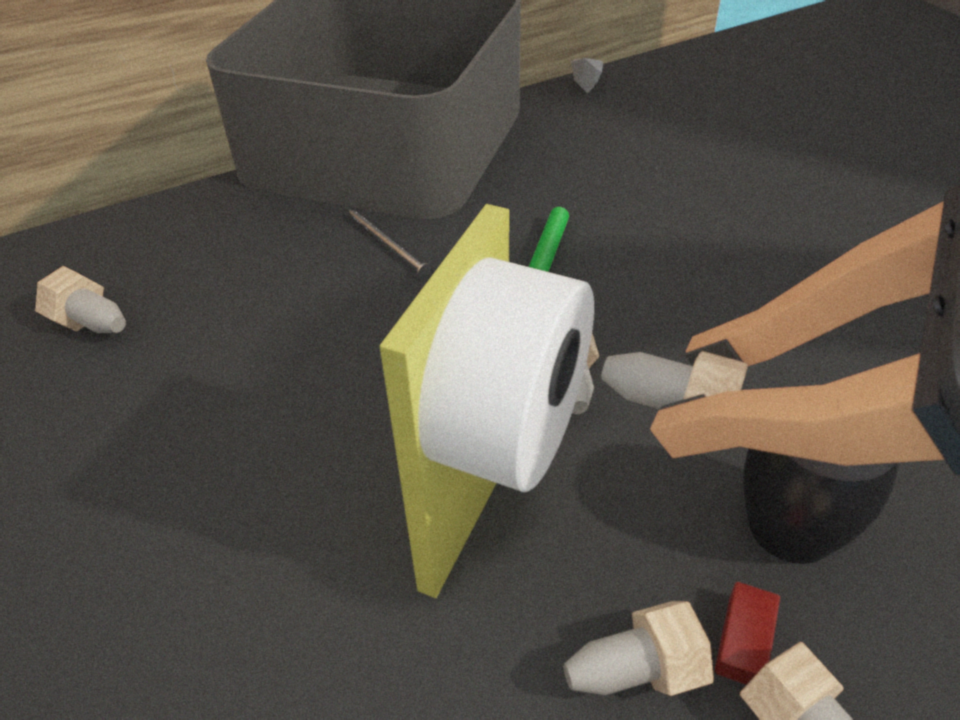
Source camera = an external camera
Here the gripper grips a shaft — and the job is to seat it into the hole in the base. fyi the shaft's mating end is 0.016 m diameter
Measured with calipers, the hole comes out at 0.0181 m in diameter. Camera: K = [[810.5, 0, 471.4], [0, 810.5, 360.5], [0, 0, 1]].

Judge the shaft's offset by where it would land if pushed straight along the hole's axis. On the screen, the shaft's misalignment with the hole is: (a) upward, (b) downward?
(a) upward
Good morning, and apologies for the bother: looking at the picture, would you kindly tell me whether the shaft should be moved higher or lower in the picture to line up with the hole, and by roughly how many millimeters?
Lower, by 3 mm
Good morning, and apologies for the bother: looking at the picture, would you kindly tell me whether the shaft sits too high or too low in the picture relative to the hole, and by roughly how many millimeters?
Too high, by 3 mm
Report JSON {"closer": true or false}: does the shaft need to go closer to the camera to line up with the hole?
{"closer": true}
